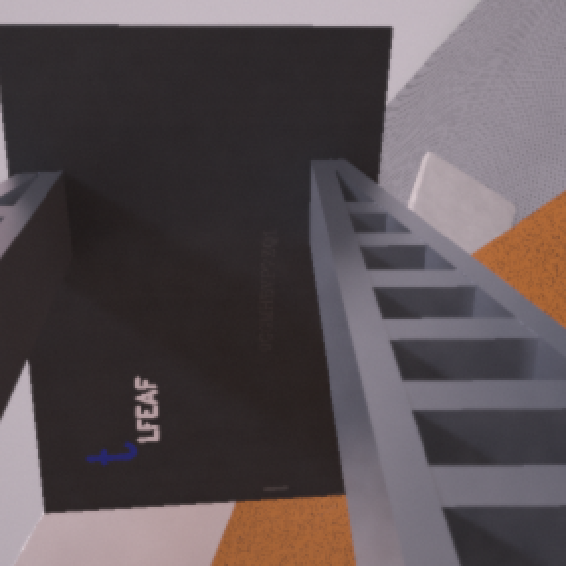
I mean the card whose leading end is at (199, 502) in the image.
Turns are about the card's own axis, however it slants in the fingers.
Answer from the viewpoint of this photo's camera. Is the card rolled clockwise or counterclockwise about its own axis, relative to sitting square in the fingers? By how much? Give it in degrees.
counterclockwise, 5 deg
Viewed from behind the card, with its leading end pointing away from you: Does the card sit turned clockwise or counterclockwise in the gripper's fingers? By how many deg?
counterclockwise, 5 deg
